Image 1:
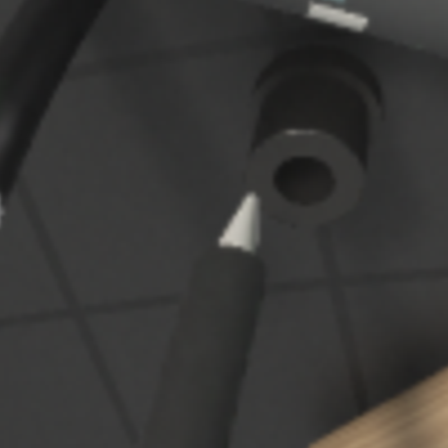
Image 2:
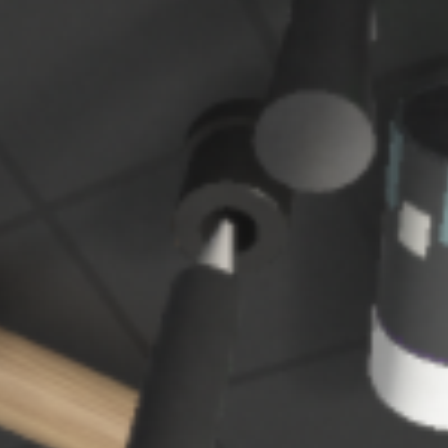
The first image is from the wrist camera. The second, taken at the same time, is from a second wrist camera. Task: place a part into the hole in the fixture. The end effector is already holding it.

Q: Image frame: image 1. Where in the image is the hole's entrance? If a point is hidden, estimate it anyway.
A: [304, 180]
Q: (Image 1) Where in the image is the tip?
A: [252, 198]
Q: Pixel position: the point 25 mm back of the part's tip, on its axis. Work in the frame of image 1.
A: [223, 297]
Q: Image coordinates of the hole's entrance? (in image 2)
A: [229, 231]
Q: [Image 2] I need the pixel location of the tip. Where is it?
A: [225, 224]
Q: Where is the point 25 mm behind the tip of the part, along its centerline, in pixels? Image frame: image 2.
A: [201, 316]
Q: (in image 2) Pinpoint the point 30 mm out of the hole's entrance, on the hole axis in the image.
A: [206, 342]
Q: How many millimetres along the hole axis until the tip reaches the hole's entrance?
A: 9.3 mm
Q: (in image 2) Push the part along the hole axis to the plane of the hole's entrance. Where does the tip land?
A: [232, 193]
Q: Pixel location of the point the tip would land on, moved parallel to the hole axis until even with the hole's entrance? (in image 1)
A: [259, 166]
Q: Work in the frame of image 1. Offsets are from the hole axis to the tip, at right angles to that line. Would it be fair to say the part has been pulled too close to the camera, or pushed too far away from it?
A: pulled
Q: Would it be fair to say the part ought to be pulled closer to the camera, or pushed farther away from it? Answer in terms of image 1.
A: pushed
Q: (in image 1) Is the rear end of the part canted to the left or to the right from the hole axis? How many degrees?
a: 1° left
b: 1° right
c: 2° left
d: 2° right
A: c
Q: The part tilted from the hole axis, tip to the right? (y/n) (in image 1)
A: Yes
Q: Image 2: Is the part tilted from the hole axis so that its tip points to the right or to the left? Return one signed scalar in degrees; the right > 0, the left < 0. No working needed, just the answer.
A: 1
